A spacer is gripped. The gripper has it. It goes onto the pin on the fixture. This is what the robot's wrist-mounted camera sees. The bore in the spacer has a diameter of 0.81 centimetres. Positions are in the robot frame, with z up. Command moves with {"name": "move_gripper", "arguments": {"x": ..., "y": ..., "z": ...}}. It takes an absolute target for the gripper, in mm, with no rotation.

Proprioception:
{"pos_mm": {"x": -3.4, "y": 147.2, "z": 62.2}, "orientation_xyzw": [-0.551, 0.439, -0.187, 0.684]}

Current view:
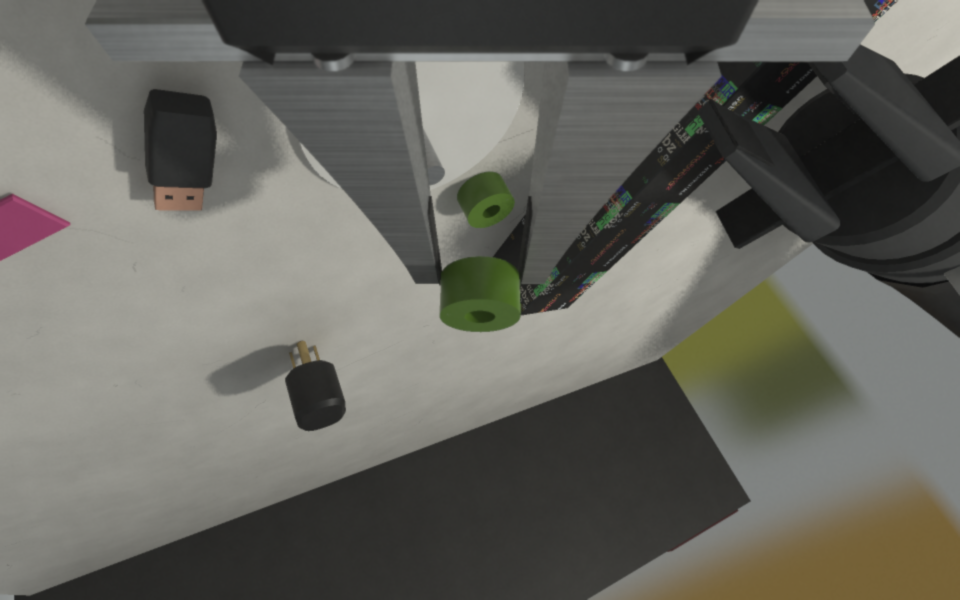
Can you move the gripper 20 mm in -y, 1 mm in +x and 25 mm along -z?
{"name": "move_gripper", "arguments": {"x": -2.4, "y": 127.2, "z": 37.2}}
